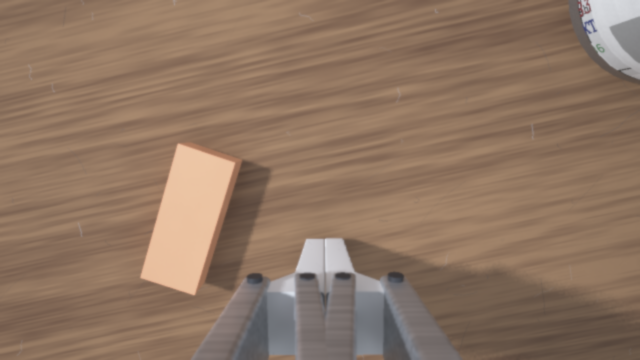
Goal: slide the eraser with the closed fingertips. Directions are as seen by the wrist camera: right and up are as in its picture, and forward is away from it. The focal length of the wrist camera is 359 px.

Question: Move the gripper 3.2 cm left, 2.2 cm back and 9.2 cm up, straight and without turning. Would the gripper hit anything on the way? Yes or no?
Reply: No

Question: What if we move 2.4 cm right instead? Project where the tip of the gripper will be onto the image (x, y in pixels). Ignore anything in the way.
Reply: [383, 261]

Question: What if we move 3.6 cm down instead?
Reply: [324, 348]
